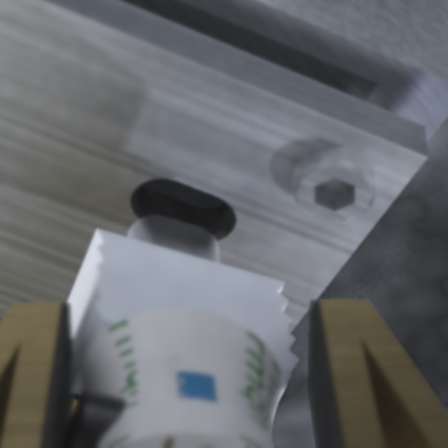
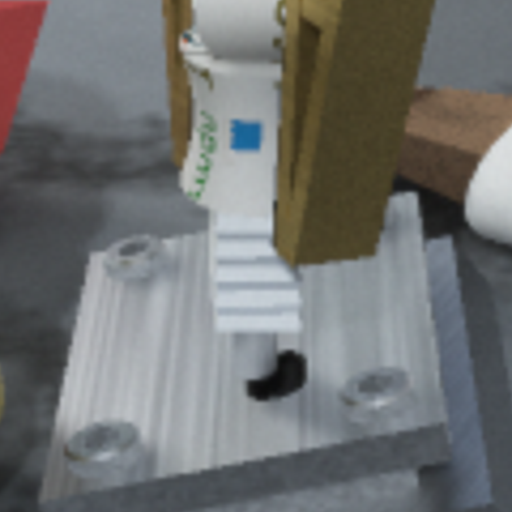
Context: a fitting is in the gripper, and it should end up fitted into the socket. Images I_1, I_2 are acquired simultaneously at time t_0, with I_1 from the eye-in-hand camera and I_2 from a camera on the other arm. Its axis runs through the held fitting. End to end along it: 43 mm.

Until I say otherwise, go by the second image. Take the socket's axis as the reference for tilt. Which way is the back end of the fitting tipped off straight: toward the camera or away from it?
The back end is tipped toward the camera.
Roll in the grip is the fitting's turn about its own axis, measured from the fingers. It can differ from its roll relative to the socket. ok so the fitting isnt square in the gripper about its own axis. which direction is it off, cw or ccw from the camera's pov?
cw
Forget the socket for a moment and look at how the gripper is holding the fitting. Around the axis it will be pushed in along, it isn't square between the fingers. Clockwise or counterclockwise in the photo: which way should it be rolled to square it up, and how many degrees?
counterclockwise, 21.0 degrees
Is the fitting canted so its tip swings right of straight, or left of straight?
Left
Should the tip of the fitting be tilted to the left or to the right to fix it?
The tip should be tilted to the right.
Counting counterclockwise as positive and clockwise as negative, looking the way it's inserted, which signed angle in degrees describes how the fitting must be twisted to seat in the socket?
-4.1°
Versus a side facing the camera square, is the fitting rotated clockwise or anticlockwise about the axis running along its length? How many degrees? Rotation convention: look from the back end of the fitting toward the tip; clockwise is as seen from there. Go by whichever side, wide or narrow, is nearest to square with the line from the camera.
3.5° anticlockwise
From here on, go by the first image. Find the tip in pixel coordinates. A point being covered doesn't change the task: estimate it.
(172, 241)
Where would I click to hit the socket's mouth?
(183, 211)
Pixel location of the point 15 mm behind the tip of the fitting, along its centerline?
(179, 354)
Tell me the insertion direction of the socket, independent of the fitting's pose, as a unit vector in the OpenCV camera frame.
[0.09, -0.61, 0.79]
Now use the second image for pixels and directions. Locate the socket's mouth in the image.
(275, 374)
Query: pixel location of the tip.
(252, 358)
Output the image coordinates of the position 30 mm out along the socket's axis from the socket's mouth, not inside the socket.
(199, 74)
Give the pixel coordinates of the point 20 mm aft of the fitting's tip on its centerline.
(254, 160)
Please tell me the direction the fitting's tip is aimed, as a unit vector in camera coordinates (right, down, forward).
[-0.07, 0.88, 0.46]
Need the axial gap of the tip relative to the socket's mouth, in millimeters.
2
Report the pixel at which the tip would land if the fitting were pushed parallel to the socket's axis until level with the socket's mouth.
(257, 378)
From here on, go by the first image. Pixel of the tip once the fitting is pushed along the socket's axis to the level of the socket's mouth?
(174, 224)
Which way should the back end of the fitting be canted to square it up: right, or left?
It should be canted left.
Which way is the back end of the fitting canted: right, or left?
It's canted right.
